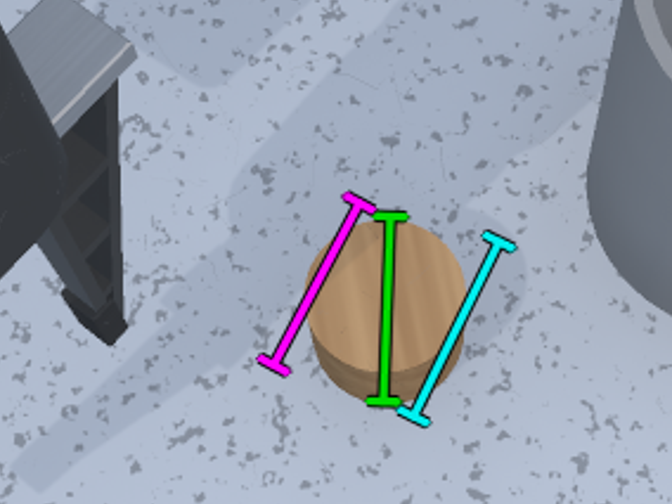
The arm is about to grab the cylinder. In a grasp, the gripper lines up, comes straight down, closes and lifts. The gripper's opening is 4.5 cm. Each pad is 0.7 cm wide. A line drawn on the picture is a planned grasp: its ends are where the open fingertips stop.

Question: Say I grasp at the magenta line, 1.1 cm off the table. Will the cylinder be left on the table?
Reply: Yes.
